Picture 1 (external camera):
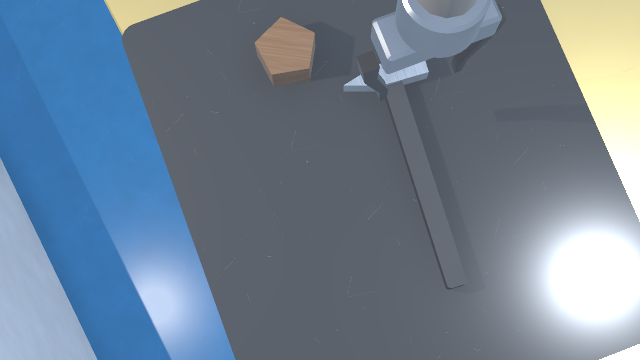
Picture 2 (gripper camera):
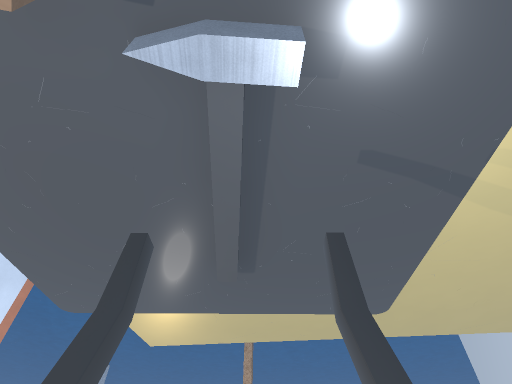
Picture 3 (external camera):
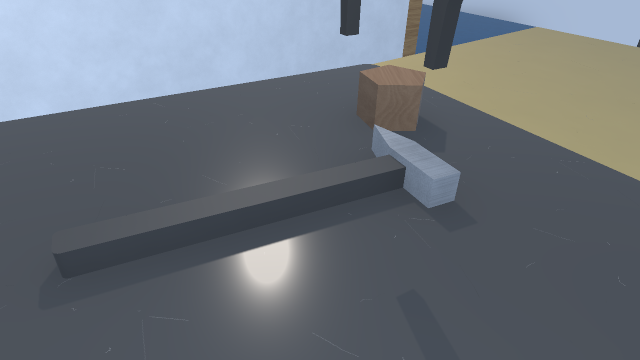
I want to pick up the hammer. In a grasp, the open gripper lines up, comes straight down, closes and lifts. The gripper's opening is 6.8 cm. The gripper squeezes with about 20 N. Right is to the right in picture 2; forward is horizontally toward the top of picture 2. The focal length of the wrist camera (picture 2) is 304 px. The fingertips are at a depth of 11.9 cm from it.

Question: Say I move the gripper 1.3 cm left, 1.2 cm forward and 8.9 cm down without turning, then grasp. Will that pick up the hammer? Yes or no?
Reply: Yes

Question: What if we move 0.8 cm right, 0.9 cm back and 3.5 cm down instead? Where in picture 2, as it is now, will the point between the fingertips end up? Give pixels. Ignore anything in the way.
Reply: (257, 193)

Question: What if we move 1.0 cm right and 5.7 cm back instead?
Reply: (260, 305)
